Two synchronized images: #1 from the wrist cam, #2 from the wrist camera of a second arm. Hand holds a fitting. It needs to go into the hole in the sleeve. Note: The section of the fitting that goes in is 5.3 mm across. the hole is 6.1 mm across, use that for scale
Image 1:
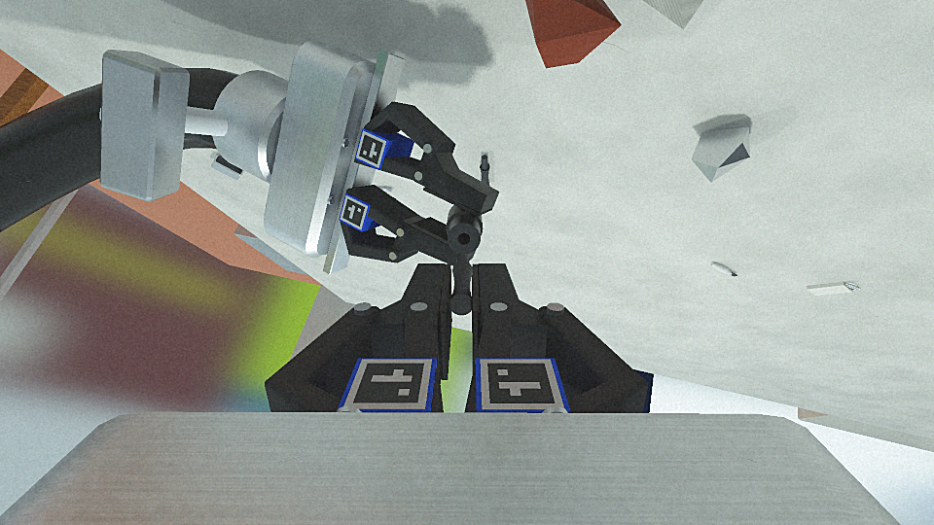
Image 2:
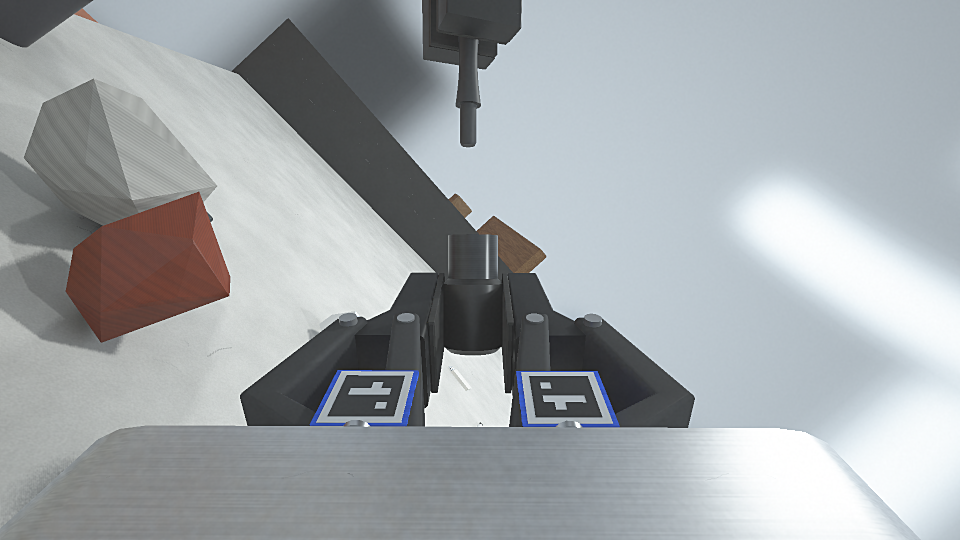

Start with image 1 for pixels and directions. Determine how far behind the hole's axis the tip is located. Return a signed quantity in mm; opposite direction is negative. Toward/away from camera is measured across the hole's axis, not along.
-1.8
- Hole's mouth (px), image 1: [464, 238]
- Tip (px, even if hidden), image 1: [463, 258]
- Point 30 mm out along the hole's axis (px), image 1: [463, 262]
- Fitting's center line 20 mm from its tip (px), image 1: [462, 278]
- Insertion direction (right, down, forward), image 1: [0.01, -0.39, 0.92]
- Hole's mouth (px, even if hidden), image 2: [473, 235]
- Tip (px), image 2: [468, 145]
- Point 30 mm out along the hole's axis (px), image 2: [473, 144]
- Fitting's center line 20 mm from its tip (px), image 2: [468, 83]
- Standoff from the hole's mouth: 29.4 mm
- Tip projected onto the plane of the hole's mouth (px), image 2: [467, 235]
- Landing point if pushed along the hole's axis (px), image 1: [464, 235]
